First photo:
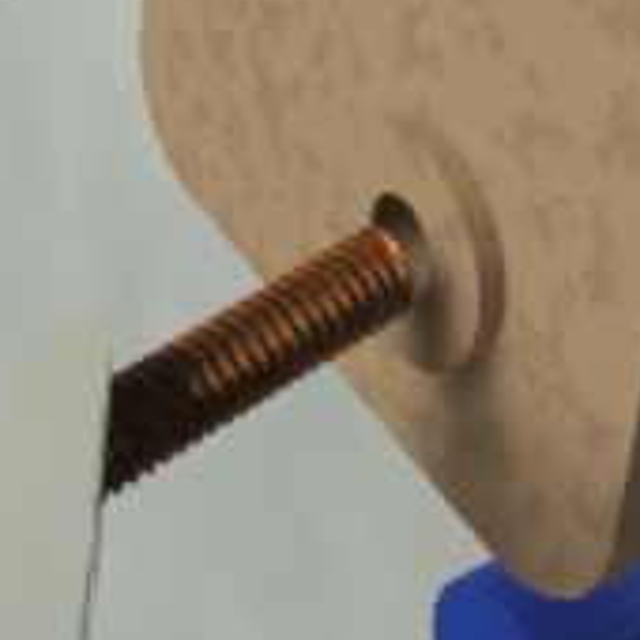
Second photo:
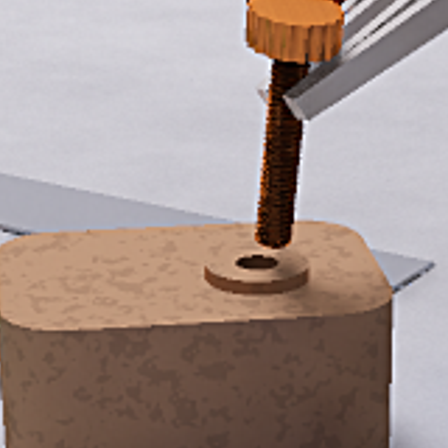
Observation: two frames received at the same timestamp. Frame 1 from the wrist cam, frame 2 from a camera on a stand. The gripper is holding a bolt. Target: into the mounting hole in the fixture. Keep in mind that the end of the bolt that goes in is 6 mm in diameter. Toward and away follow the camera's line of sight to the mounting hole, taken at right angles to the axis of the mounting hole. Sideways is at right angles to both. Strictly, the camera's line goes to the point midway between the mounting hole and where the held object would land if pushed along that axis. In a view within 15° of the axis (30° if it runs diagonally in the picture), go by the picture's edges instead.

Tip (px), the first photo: (389, 267)
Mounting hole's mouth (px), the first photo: (400, 244)
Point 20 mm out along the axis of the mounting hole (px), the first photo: (140, 342)
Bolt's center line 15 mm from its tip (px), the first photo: (199, 382)
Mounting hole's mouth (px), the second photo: (257, 262)
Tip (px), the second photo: (273, 240)
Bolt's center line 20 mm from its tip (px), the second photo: (284, 124)
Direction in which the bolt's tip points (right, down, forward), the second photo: [-0.11, 0.86, 0.50]
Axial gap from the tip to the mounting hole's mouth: 0.3 cm
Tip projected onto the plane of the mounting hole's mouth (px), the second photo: (273, 259)
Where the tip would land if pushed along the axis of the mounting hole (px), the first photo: (426, 253)

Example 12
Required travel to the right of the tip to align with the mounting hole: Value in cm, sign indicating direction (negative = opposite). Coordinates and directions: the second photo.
-0.2

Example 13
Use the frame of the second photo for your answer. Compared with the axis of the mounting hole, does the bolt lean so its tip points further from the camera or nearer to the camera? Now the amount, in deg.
Further, 8°

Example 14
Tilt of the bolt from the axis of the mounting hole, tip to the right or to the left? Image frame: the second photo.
Left

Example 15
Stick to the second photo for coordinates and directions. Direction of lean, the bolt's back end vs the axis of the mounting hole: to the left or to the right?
Right

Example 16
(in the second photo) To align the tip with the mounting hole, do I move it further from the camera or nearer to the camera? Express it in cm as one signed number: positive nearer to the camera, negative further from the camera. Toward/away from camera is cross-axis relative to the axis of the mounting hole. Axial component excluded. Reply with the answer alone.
+0.2

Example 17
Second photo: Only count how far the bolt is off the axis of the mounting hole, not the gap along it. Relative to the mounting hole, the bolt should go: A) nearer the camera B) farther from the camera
A

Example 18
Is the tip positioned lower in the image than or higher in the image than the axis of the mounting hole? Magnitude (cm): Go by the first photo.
Lower, 0.1 cm

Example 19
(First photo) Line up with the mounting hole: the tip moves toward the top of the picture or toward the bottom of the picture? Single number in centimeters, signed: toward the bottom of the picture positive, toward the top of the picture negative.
-0.1
